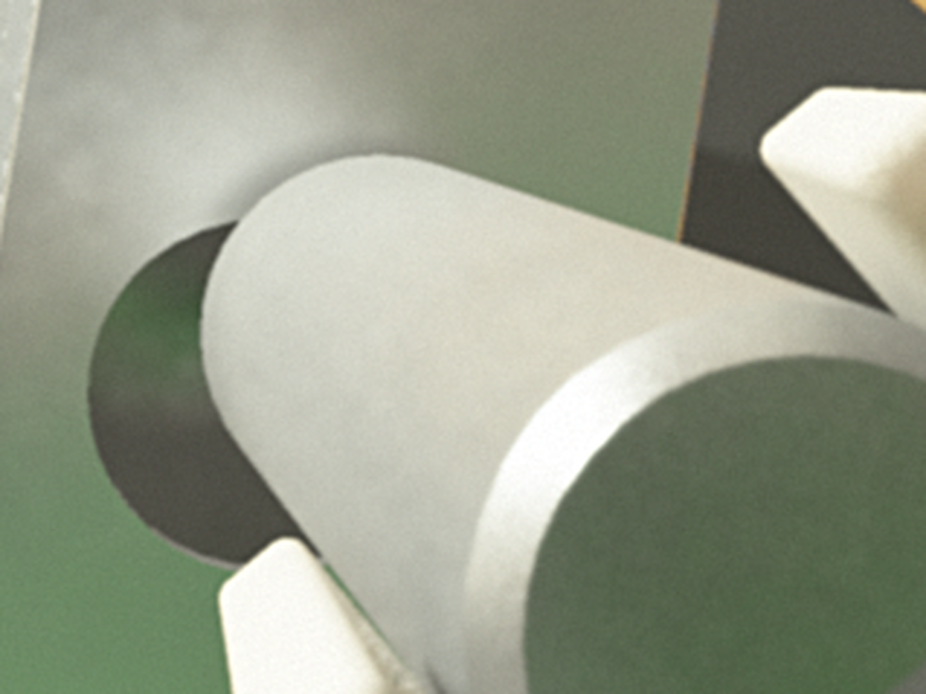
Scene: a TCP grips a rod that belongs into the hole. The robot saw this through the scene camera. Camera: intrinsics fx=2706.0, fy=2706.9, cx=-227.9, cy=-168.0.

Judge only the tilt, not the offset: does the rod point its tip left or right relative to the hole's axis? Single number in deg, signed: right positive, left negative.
-0.4
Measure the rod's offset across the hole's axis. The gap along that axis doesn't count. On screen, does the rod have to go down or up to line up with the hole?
Down
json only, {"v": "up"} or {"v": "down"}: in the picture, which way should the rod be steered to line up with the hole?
{"v": "down"}
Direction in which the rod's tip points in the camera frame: [0.04, 0.06, 1.00]
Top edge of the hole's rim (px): (263, 219)
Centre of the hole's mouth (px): (264, 396)
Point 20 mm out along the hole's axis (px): (300, 445)
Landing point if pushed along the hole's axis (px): (366, 322)
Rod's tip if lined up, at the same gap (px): (273, 408)
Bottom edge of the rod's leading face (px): (379, 487)
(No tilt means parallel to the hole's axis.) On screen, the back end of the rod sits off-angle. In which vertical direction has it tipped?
Up
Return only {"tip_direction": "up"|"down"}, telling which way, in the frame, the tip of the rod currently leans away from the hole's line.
{"tip_direction": "down"}
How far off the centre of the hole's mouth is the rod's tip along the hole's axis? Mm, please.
Unclear from nearly end-on: about 0 to 15 mm. A side view would help.
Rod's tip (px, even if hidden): (377, 333)
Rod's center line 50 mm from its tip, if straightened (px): (522, 464)
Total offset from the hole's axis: 10.1 mm
